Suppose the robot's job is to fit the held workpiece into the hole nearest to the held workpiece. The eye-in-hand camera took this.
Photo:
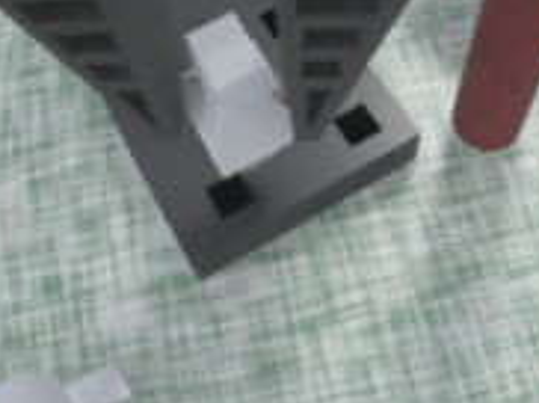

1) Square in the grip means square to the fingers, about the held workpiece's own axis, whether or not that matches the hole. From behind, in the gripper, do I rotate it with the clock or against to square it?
with
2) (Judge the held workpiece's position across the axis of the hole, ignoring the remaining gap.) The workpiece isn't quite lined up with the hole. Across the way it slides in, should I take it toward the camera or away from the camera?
toward
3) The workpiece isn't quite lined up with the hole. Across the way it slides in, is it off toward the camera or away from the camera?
away
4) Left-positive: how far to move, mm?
7.7 mm
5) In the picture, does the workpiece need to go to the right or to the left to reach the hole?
It needs to go to the left.
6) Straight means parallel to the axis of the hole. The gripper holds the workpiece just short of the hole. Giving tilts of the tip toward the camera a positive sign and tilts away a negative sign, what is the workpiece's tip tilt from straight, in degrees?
-7°
